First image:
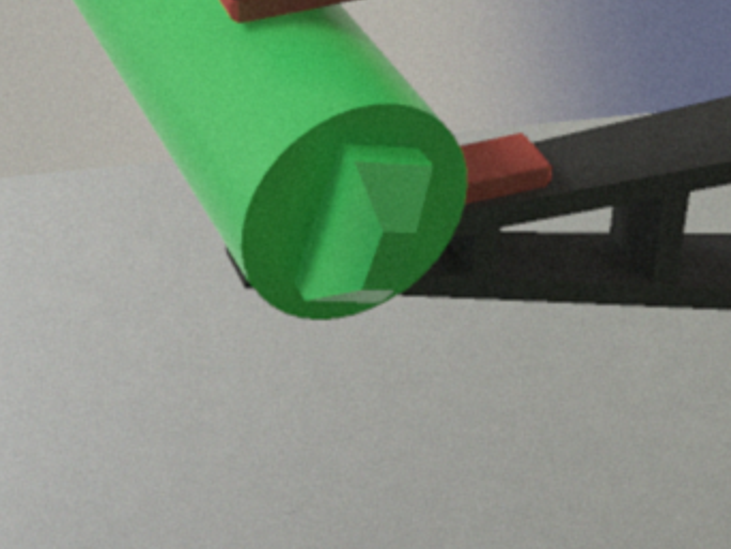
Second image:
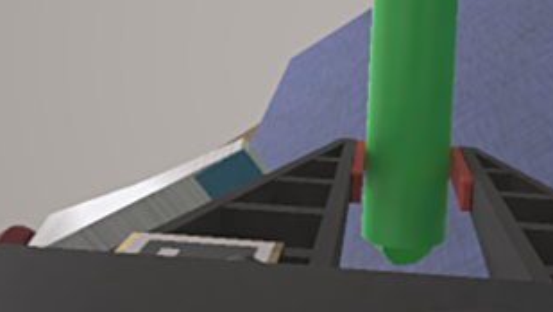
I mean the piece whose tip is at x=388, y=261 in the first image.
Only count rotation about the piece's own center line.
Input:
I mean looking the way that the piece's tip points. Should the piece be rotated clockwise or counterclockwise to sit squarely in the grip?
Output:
clockwise

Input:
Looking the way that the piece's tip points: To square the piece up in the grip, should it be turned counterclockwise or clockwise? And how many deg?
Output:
19 degrees clockwise

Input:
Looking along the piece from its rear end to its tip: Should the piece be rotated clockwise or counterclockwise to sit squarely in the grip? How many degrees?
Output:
19 degrees clockwise

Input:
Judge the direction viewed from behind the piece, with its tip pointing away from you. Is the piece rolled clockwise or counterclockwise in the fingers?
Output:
counterclockwise
